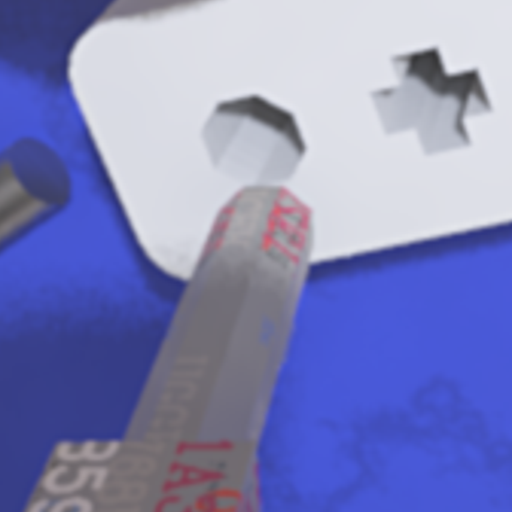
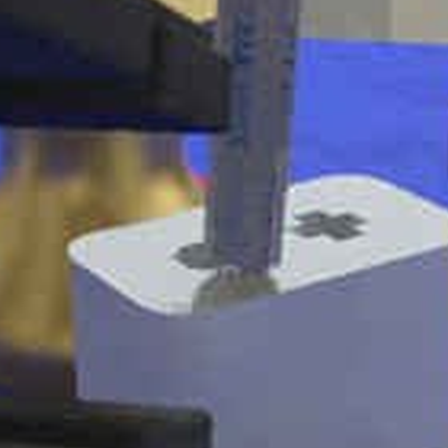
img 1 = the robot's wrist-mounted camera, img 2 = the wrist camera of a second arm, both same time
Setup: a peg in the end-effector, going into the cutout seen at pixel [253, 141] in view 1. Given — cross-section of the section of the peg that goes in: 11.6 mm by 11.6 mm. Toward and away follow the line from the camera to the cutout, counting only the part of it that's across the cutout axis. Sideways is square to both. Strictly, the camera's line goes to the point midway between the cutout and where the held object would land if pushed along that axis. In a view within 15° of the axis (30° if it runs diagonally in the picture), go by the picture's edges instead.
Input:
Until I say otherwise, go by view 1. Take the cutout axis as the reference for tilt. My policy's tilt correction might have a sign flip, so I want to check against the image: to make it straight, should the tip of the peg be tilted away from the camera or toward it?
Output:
The tip should be tilted toward the camera.
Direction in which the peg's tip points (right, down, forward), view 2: [-0.08, 0.93, 0.37]
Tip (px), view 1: (266, 227)
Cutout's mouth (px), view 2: (213, 255)
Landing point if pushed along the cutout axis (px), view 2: (241, 278)
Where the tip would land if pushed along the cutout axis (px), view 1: (272, 214)
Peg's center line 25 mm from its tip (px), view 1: (226, 342)
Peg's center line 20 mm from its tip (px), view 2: (250, 136)
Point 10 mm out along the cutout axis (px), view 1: (230, 182)

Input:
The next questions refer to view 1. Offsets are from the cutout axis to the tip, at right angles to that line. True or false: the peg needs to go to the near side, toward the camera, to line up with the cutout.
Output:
True

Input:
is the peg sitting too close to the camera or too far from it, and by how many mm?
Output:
too far from the camera, 8.4 mm
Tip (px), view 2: (241, 261)
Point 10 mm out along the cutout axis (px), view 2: (212, 197)
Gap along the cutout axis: 3.0 mm

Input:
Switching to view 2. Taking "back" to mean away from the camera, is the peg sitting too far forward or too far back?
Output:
too far forward

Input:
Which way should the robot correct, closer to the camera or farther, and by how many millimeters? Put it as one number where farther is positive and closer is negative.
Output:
+9.5 mm

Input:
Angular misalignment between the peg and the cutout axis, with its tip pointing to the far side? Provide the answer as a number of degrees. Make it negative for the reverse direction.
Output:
-3
